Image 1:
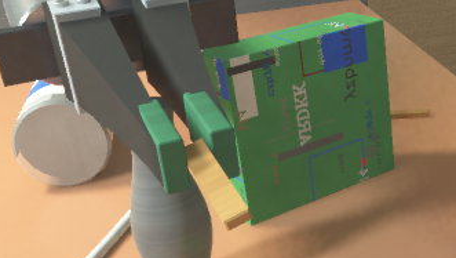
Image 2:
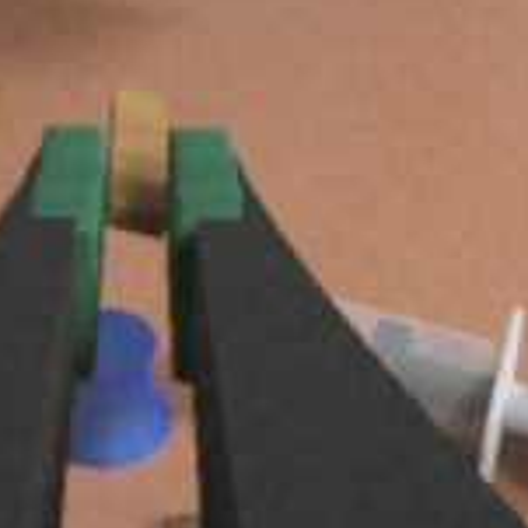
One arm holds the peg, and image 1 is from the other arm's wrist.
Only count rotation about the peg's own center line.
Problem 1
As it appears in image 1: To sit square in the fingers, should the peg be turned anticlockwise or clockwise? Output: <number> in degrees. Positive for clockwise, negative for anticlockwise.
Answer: 15

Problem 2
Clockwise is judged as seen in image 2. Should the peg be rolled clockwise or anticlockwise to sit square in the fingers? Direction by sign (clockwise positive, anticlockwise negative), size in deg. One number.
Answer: -15

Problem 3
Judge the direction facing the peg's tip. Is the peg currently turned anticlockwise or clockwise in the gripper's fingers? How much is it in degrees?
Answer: 15 degrees anticlockwise

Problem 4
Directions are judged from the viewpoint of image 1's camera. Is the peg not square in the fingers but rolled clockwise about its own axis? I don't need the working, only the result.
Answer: No
